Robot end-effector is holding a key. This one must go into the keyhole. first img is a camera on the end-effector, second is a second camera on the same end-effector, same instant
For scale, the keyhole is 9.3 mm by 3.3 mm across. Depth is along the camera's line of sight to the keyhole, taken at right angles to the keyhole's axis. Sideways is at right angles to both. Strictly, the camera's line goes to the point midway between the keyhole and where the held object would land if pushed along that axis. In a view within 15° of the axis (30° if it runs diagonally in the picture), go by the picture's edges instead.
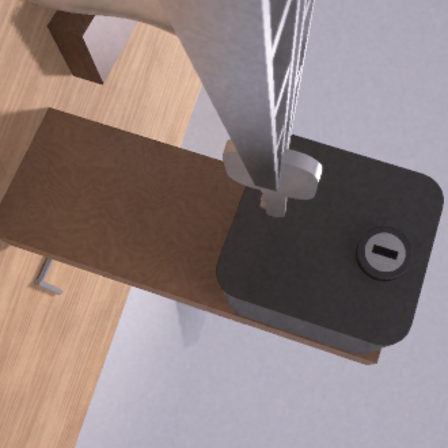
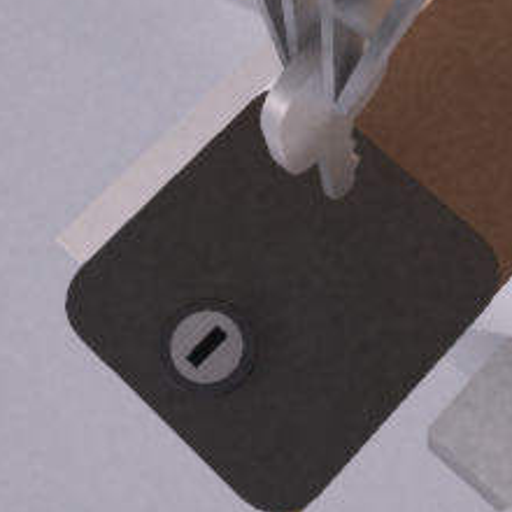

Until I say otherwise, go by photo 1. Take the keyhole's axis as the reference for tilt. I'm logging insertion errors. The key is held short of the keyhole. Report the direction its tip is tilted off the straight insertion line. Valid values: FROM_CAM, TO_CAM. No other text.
FROM_CAM

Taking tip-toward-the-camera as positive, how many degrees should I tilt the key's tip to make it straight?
5 degrees

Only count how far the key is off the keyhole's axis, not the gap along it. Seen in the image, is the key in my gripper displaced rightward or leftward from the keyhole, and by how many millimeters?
Leftward, 41.9 mm
